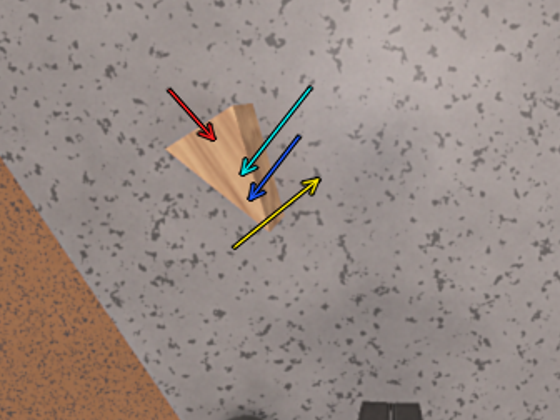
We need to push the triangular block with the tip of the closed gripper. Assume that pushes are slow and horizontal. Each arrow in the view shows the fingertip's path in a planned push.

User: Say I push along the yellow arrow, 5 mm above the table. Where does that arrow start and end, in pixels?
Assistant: From (234, 247) to (317, 179)

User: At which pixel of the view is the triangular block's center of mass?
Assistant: (234, 158)

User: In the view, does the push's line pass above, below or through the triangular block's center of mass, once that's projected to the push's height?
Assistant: Below it

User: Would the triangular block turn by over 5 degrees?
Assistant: Yes.
